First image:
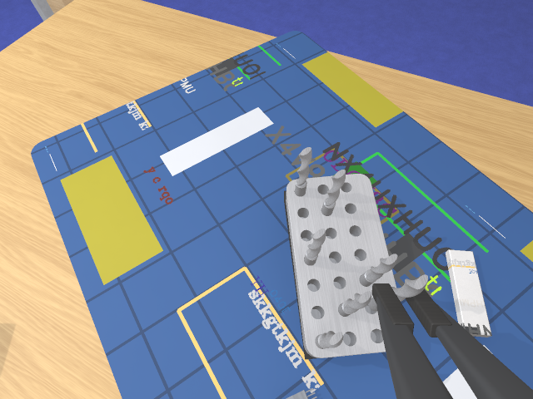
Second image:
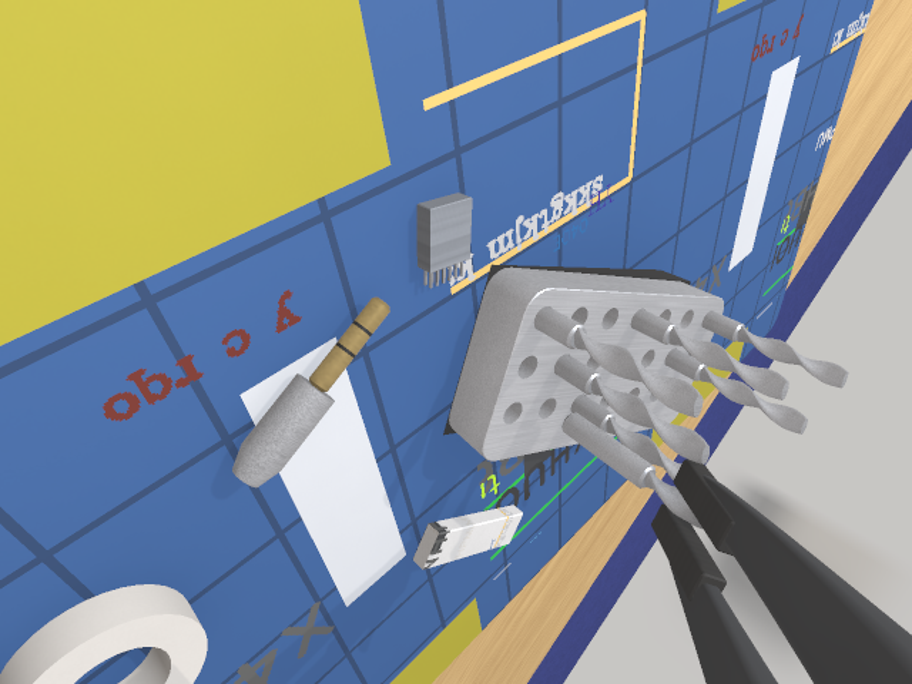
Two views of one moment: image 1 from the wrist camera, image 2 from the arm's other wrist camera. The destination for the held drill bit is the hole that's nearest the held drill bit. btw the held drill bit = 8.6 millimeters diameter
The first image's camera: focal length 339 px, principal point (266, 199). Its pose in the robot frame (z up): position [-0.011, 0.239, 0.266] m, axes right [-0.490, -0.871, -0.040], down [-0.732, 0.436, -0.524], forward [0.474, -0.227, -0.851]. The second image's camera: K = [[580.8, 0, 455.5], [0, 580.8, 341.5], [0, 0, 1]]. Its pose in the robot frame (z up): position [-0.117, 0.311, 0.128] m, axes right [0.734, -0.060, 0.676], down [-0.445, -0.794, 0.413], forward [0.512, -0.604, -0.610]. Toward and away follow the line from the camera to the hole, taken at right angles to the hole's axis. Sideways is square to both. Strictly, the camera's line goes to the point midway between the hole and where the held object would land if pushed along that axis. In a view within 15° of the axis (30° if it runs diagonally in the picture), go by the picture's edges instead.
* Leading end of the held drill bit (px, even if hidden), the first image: (374, 304)
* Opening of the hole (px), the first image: (371, 307)
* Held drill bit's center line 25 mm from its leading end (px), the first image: (385, 299)
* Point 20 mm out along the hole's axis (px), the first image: (379, 303)
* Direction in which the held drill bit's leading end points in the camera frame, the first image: [0.03, 0.41, 0.91]
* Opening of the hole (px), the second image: (547, 408)
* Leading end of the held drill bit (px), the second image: (569, 421)
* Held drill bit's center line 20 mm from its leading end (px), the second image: (611, 452)
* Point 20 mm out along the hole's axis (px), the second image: (586, 436)
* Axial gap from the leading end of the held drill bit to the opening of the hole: 10.7 mm
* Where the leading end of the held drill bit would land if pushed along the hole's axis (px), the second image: (548, 407)
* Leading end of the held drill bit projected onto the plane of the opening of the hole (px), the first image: (370, 306)
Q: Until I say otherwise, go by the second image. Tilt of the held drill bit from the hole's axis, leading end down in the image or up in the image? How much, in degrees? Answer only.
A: 0°
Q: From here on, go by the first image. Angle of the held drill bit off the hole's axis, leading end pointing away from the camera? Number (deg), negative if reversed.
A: 0
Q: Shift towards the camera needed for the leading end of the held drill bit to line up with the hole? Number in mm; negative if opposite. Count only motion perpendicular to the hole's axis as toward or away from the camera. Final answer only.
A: -0.4
